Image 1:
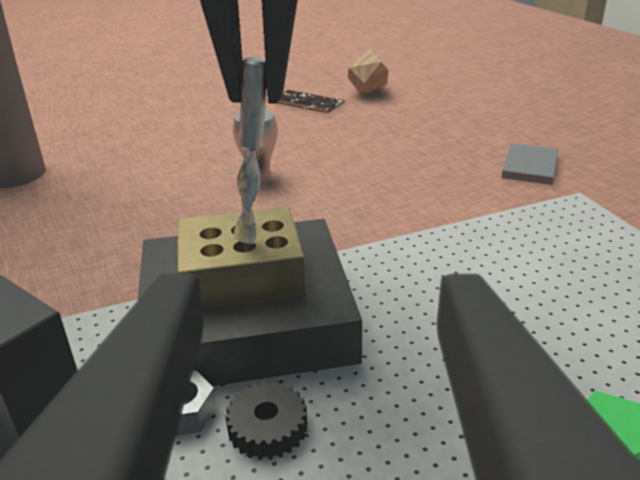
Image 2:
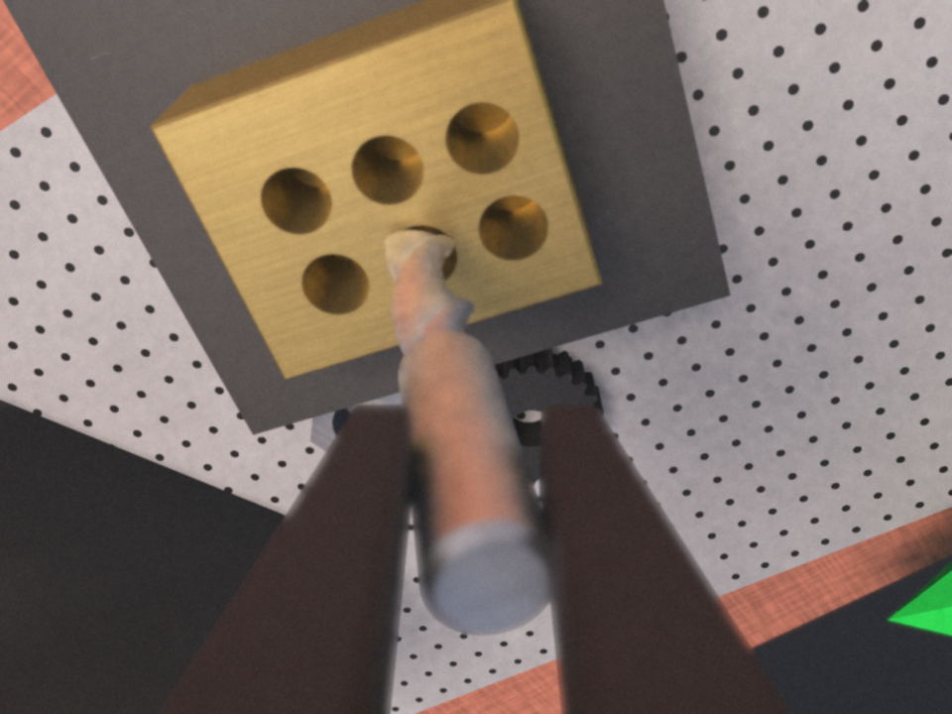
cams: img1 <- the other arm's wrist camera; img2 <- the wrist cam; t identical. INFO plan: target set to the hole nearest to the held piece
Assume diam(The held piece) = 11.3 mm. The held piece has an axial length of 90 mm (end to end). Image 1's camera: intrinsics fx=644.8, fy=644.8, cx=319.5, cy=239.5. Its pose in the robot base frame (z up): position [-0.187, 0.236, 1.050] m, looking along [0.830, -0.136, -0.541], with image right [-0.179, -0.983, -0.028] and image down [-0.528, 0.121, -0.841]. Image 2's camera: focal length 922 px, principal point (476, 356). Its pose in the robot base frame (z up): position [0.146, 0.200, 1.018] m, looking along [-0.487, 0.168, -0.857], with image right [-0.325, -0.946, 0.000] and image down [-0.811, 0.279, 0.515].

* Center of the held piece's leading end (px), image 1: (244, 240)
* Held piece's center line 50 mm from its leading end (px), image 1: (250, 145)
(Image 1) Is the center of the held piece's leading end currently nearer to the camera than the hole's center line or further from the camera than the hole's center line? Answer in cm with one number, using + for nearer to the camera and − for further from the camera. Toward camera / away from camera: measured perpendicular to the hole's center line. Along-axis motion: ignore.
-0.29
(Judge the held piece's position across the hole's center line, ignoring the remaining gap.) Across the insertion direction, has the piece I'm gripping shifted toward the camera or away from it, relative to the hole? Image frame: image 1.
It has shifted away from the camera.
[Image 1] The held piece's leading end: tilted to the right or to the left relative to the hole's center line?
Left
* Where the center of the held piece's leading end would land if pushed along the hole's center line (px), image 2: (419, 241)
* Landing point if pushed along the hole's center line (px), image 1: (245, 243)
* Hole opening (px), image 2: (423, 257)
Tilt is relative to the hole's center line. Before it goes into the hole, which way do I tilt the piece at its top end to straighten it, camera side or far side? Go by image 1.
Camera side
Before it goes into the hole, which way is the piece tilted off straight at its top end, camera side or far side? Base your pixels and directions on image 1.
Far side
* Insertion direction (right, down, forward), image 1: [0.03, 0.84, 0.54]
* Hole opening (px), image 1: (244, 246)
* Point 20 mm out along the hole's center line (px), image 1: (240, 211)
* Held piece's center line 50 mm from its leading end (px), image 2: (446, 373)
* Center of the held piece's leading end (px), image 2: (419, 245)
